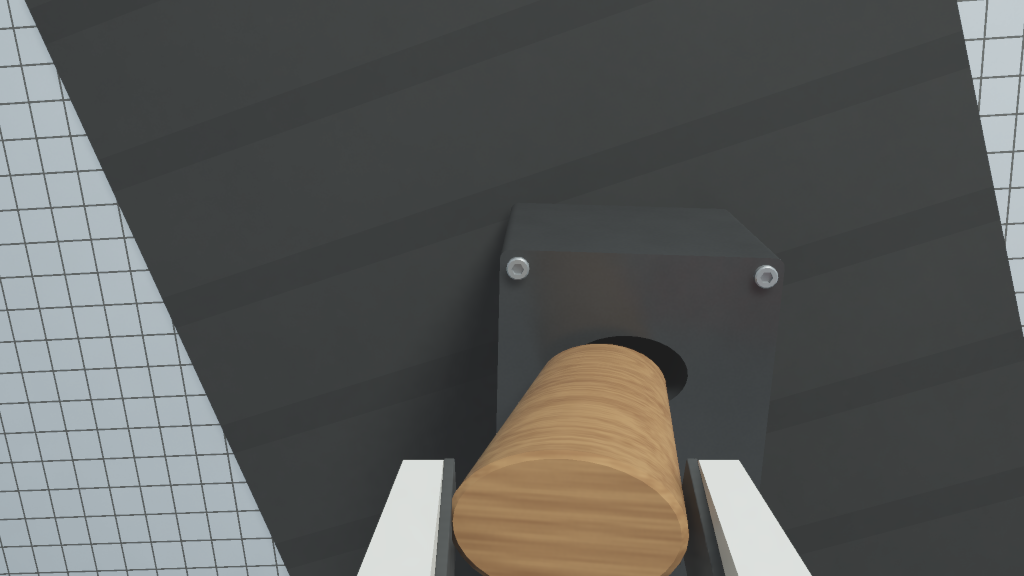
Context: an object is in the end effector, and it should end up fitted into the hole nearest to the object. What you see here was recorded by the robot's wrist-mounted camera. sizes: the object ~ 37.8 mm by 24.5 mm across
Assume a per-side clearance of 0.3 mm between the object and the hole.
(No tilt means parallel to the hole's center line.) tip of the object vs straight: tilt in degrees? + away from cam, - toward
+13°

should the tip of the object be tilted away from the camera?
no

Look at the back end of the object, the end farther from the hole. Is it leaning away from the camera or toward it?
Toward it

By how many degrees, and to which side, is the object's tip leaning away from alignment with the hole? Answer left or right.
4 degrees, right

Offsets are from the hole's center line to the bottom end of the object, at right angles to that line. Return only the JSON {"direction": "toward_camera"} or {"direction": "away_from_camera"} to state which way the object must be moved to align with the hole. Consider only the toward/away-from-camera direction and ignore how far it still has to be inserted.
{"direction": "away_from_camera"}

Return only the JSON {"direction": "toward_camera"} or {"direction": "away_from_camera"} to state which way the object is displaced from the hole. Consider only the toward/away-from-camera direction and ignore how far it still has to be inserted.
{"direction": "toward_camera"}

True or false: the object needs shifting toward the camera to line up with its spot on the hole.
False

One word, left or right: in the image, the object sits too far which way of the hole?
left

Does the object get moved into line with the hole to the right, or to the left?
right
